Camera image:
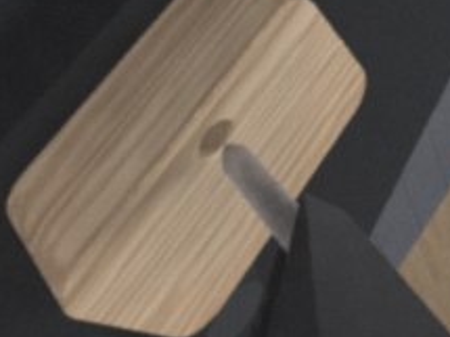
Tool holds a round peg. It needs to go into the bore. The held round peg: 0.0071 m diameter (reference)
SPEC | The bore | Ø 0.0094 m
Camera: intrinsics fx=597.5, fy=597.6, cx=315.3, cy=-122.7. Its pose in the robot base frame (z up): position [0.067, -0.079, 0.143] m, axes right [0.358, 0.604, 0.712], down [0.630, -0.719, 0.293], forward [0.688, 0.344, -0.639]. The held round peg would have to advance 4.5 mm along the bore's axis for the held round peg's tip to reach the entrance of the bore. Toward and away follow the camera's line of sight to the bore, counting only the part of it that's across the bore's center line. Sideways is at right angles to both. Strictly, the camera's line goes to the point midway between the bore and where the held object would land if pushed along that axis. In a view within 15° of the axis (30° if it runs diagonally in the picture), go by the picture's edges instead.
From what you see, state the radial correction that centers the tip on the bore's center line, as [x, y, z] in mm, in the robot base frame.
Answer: [-0.1, -0.1, 0.0]
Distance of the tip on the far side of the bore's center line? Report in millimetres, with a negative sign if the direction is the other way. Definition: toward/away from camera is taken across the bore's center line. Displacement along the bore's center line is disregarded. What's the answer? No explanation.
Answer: 0
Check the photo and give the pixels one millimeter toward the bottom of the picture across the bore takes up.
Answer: 4.6
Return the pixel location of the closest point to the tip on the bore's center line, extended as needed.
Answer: (228, 151)
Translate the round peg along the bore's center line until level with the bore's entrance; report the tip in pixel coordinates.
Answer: (217, 140)
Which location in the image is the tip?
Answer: (229, 150)
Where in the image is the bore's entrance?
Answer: (216, 140)
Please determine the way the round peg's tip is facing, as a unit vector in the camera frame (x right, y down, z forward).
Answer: [-0.52, -0.09, 0.85]
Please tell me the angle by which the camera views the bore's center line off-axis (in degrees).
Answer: 55
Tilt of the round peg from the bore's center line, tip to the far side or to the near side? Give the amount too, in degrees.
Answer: 20° to the far side
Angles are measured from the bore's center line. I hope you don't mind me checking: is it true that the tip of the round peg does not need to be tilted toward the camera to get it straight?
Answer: No
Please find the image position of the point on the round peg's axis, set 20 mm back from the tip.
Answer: (267, 196)
